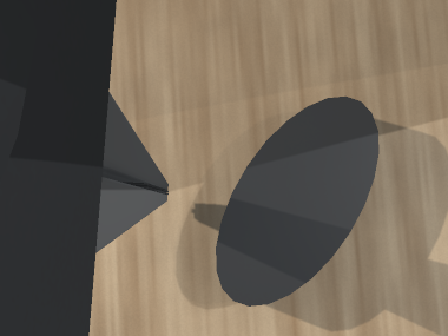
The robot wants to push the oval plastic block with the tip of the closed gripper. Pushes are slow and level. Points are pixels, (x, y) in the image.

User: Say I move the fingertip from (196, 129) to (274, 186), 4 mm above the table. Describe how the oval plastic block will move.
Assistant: It slides along with almost no turn.

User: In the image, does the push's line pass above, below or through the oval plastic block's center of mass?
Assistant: Through it
